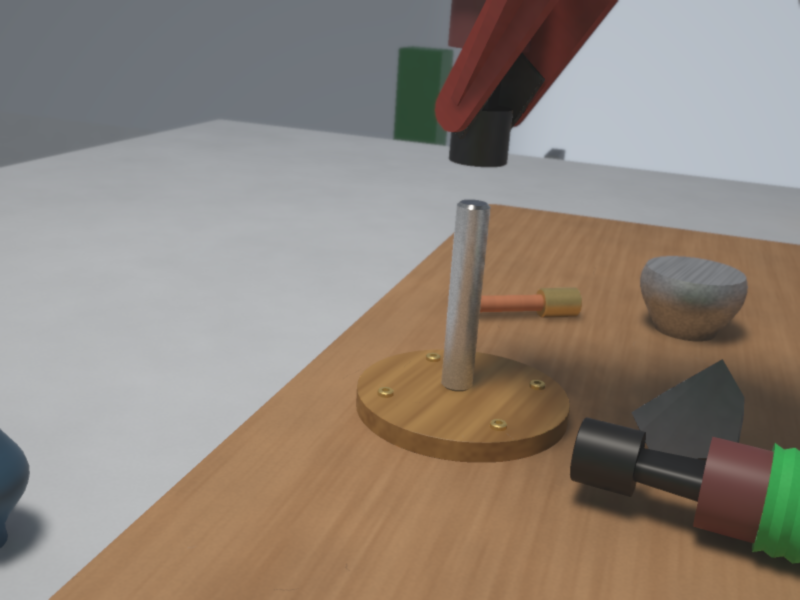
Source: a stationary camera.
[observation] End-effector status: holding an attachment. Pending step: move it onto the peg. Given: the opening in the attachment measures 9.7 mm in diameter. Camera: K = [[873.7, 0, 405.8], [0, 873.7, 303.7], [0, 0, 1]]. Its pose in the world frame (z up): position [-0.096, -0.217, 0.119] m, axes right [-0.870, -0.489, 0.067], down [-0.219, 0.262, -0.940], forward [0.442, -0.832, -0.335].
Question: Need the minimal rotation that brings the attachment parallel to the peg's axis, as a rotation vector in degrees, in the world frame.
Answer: [0, 0, 0]
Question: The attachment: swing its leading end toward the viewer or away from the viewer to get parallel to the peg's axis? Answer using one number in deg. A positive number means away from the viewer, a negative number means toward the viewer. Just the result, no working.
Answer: 0
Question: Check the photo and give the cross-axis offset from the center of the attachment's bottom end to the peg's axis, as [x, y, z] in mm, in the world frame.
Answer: [0.0, 0.0, 0.0]
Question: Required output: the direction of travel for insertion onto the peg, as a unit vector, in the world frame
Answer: [0.00, 0.00, -1.00]
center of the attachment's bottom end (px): (477, 161)
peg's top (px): (473, 202)
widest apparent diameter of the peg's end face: 27 px
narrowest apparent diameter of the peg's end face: 6 px
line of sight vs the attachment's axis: 80°
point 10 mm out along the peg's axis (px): (477, 166)
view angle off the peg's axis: 77°
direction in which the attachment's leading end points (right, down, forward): [-0.07, 0.94, 0.34]
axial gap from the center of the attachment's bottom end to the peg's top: 11.3 mm
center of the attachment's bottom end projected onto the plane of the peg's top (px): (473, 202)
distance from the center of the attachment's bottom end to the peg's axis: 0.0 mm
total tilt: 0°
